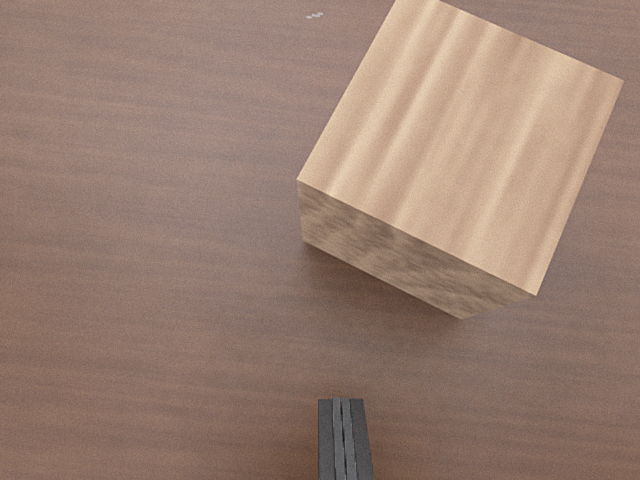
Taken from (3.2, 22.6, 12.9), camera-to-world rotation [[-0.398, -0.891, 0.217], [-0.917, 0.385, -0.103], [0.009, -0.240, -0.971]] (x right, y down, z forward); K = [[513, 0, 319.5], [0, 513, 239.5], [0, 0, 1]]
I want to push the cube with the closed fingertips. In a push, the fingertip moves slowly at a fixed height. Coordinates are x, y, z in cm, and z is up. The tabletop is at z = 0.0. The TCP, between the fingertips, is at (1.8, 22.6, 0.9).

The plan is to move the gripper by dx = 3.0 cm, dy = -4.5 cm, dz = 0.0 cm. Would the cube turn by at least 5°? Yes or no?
Yes
